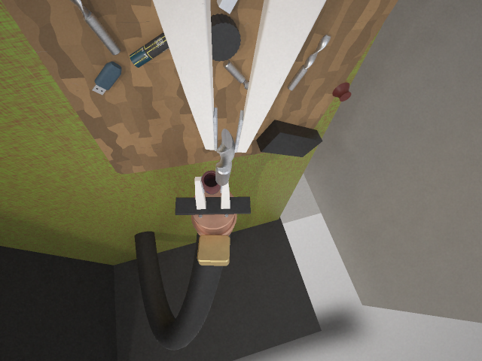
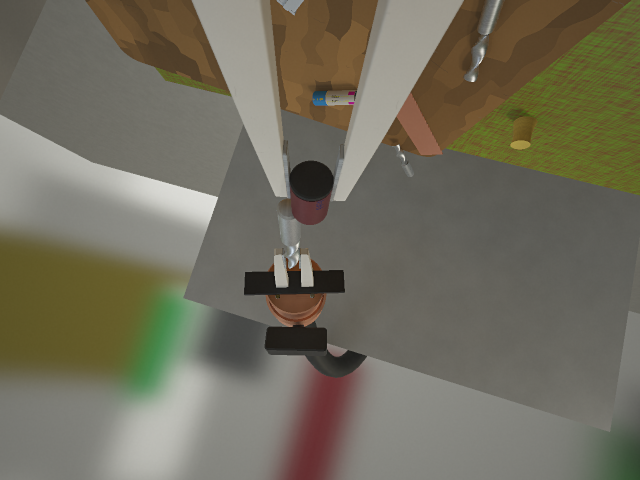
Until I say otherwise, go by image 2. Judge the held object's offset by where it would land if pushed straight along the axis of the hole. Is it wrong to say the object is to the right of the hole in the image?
Yes
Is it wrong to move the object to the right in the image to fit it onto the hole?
No
